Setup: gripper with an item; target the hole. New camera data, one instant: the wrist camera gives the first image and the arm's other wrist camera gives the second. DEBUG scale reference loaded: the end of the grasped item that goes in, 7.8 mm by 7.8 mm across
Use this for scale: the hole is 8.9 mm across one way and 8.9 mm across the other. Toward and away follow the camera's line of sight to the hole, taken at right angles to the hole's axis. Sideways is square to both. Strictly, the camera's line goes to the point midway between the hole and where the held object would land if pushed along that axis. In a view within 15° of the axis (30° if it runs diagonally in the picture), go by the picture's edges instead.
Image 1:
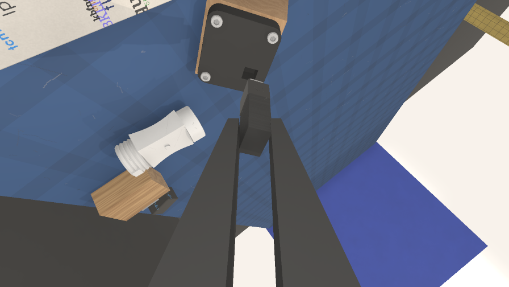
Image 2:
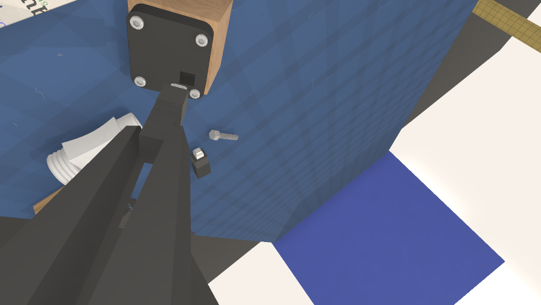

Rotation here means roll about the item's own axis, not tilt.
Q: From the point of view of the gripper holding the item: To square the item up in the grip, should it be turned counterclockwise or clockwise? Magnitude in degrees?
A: Counterclockwise, 18°

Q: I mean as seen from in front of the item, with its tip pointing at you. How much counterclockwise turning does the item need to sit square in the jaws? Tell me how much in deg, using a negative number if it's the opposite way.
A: -18

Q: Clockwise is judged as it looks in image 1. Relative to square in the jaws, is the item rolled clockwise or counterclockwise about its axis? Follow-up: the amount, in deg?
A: Clockwise, 18°
